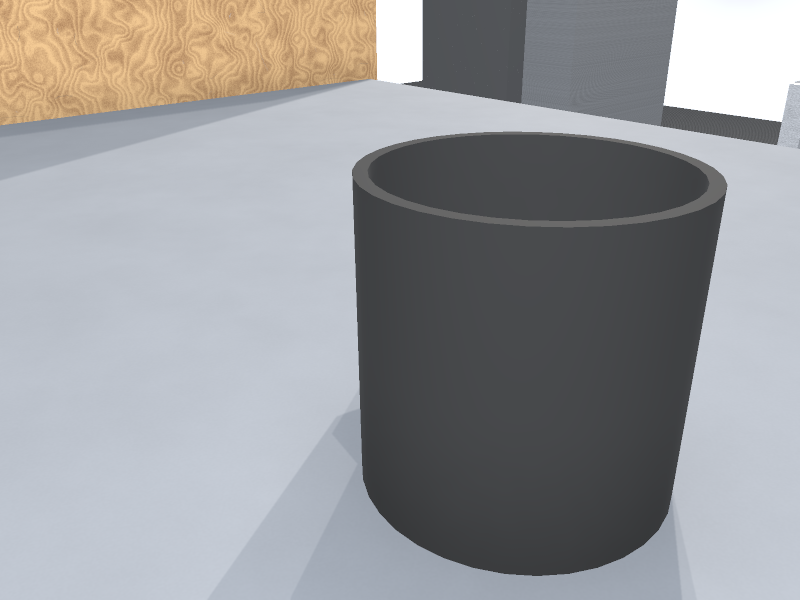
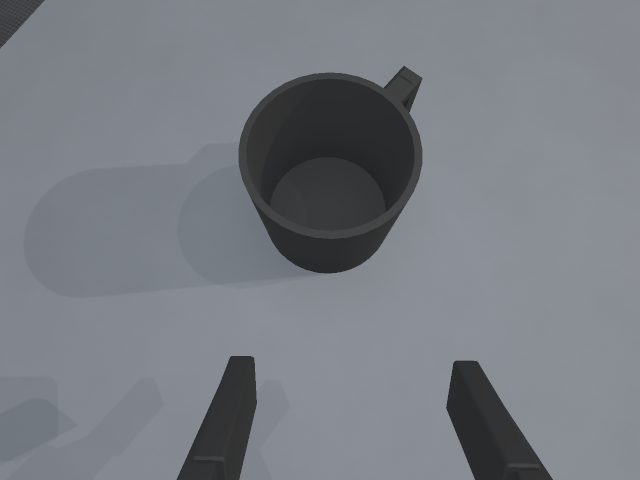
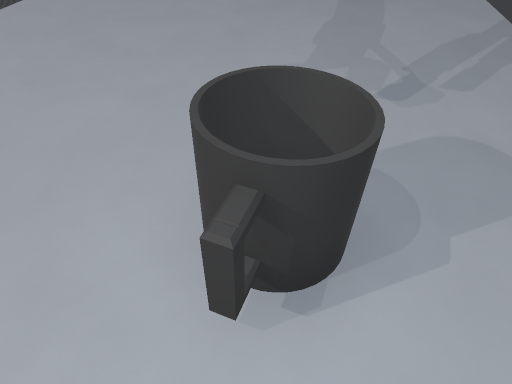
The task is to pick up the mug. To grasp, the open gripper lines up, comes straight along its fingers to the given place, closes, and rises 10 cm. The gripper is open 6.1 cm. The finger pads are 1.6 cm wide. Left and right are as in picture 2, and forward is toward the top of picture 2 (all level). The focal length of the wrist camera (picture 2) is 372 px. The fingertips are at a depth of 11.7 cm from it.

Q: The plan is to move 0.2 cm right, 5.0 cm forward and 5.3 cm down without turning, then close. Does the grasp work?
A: No.

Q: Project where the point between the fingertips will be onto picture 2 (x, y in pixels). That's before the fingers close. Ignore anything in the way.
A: (345, 262)

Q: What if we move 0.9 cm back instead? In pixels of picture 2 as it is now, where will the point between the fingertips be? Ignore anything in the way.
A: (353, 413)

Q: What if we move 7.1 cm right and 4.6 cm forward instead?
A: (552, 243)

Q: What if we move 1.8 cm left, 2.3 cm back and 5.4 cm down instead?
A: (302, 425)

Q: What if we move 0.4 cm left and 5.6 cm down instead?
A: (334, 369)

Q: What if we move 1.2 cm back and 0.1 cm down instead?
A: (353, 424)

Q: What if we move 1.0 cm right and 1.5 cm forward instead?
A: (381, 332)

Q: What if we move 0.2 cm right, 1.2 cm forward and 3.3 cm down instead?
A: (349, 343)

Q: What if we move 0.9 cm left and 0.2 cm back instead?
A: (322, 388)
